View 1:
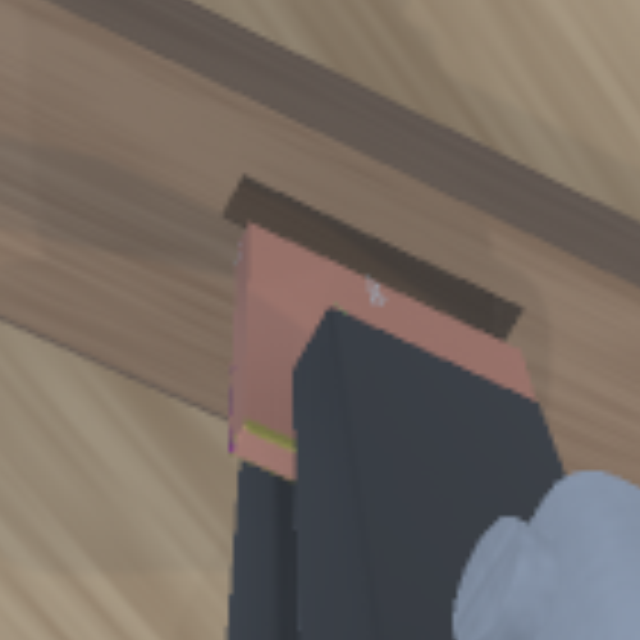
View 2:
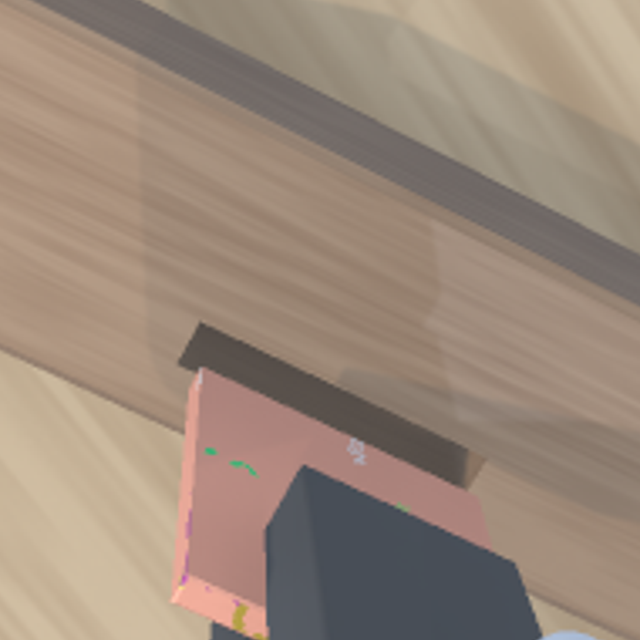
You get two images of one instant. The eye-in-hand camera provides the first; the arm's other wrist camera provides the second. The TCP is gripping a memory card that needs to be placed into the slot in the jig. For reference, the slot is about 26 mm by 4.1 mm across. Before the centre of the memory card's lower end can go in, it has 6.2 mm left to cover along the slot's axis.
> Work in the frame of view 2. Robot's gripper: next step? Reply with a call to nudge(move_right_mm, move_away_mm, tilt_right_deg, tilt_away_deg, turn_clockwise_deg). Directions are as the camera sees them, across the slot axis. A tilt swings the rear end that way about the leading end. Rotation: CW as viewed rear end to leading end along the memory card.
nudge(0.1, 0.2, 0, 0, 0)
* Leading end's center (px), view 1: [380, 297]
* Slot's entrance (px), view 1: [374, 263]
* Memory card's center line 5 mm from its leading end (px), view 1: [384, 325]
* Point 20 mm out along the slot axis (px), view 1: [390, 377]
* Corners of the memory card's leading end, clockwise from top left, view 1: [249, 221], [520, 348], [507, 370], [237, 244]
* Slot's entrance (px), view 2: [334, 411]
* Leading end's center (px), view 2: [335, 442]
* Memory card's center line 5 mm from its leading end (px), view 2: [338, 471]
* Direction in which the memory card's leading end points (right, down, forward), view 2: [-0.04, -0.30, 0.95]
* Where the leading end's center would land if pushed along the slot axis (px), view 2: [332, 410]
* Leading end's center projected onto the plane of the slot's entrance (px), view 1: [376, 265]
